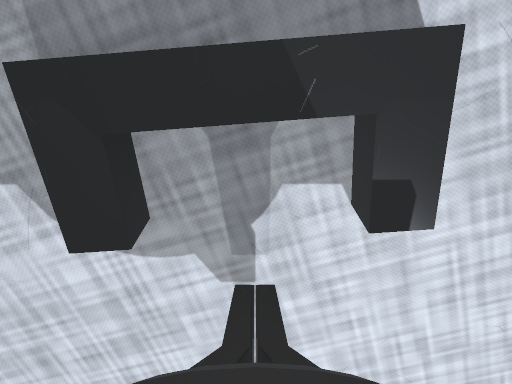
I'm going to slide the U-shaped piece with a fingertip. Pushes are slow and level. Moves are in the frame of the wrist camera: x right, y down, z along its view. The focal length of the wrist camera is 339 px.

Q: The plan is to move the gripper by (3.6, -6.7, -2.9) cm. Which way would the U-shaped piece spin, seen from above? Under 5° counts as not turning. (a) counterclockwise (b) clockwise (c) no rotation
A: a
